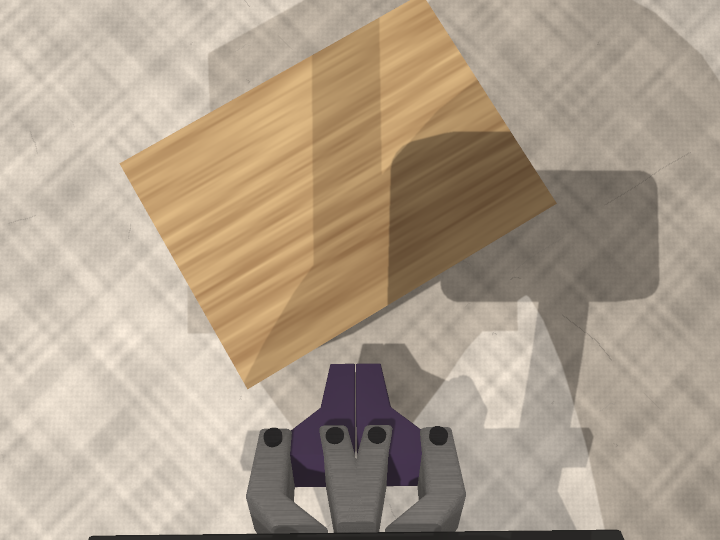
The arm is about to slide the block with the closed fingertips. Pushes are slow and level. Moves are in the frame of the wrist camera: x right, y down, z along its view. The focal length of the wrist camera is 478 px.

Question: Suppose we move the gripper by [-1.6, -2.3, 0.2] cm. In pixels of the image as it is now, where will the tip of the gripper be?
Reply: [302, 301]

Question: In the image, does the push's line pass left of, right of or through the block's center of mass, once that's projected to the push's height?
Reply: Left of it

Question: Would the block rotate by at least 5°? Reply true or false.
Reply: true
